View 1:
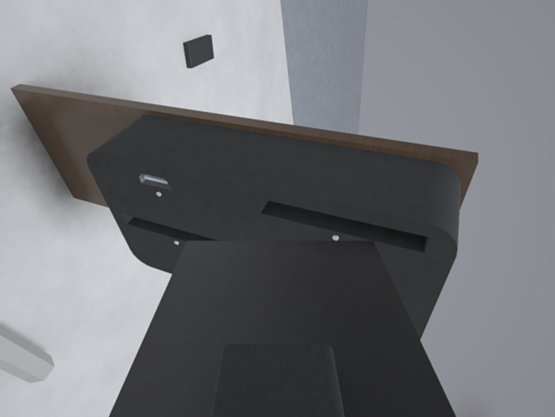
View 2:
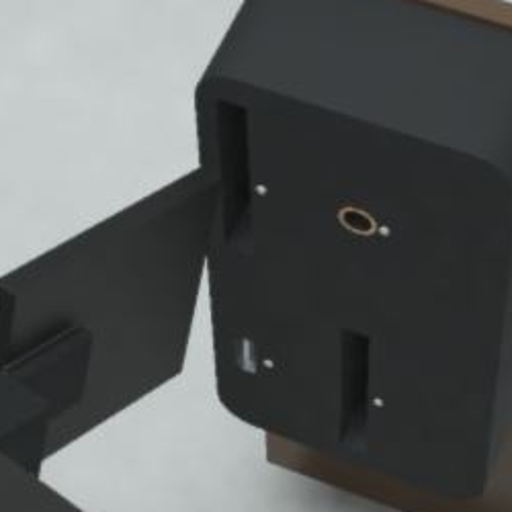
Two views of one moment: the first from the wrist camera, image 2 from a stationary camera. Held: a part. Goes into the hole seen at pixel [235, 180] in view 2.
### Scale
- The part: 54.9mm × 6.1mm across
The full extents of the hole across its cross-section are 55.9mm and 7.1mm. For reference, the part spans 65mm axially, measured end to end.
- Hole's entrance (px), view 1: (336, 224)
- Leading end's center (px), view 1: (280, 249)
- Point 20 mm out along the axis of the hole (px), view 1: (318, 270)
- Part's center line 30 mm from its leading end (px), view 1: (281, 322)
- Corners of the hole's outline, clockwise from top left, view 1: (258, 198), (429, 237), (424, 252), (260, 213)
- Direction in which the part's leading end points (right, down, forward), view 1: [0.00, -0.43, 0.90]
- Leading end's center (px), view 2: (191, 271)
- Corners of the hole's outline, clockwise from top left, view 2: (215, 98), (246, 108), (253, 256), (225, 246)
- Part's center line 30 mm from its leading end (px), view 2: (103, 324)
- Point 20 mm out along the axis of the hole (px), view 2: (198, 249)
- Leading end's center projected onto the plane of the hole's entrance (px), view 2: (225, 208)
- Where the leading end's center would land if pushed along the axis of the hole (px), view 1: (300, 209)

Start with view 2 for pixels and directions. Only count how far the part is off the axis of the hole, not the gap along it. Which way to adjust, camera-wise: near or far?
Near.

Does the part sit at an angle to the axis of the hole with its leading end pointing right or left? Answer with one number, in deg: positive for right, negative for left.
+22

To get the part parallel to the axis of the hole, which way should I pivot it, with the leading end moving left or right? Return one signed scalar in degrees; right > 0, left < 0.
-22

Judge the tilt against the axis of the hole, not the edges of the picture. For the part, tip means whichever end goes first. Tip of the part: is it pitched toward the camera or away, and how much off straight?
Away, 17°
